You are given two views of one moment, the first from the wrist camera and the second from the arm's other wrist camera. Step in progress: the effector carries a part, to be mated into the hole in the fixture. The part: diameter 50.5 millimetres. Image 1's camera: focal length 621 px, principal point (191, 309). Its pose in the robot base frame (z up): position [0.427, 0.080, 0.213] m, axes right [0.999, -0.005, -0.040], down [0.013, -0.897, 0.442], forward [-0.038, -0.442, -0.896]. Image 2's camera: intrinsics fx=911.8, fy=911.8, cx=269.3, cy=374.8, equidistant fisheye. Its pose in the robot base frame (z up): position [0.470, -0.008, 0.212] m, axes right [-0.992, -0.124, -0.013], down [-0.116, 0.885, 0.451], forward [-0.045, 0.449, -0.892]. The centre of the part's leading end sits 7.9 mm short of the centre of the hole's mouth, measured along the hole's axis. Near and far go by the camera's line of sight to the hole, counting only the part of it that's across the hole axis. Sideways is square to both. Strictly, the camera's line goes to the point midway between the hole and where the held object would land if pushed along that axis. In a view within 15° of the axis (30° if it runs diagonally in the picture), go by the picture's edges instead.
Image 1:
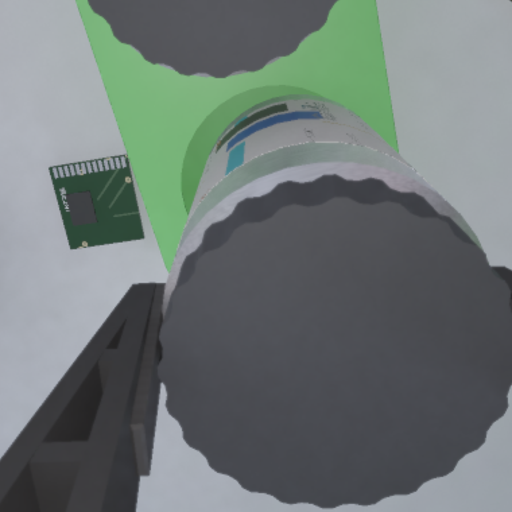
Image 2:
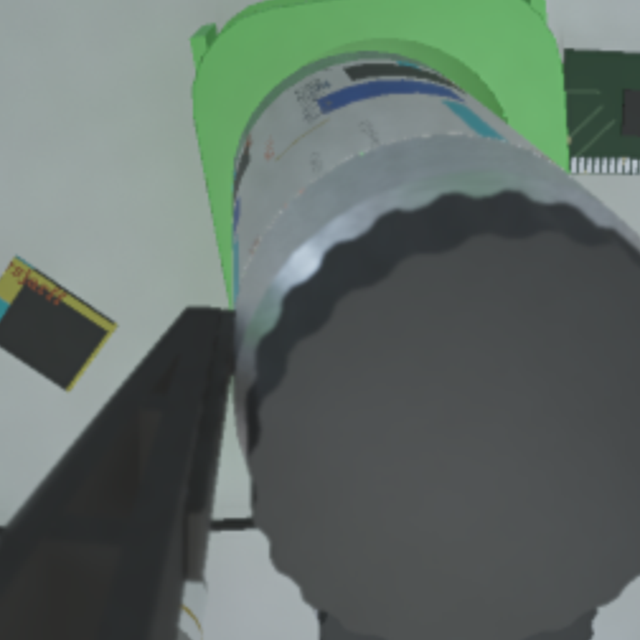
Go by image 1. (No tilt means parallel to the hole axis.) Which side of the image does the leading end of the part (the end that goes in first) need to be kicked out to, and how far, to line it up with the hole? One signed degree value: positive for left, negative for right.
2°
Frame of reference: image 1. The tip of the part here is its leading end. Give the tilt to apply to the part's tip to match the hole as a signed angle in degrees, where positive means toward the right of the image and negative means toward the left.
-2°
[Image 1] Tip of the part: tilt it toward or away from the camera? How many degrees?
Toward, 2°
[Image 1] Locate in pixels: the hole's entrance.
(273, 182)
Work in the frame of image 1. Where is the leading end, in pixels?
(293, 188)
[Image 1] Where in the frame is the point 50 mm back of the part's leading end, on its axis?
(306, 249)
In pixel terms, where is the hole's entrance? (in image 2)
(385, 170)
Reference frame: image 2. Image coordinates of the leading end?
(364, 179)
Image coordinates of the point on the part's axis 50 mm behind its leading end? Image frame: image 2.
(411, 276)
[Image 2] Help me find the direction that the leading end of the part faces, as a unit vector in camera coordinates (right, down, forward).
[-0.04, -0.47, 0.88]
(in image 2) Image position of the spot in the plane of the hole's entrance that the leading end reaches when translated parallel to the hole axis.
(360, 169)
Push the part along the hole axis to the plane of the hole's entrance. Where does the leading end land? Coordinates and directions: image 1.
(290, 181)
